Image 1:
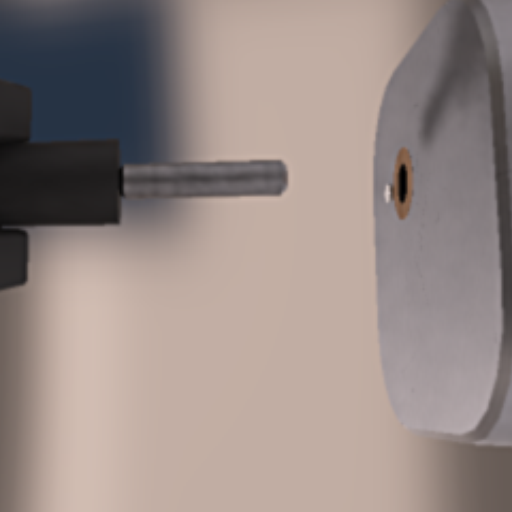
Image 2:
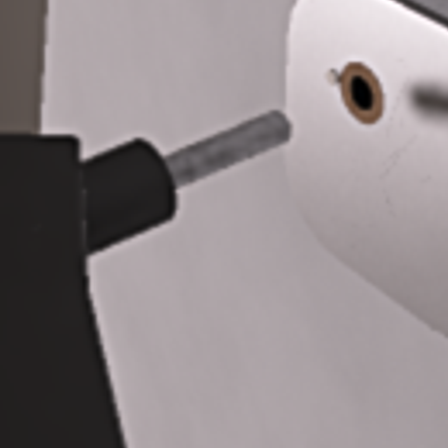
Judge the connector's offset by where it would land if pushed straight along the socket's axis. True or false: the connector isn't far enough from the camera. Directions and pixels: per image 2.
True
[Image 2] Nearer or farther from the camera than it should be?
nearer
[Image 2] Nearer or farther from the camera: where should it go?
farther
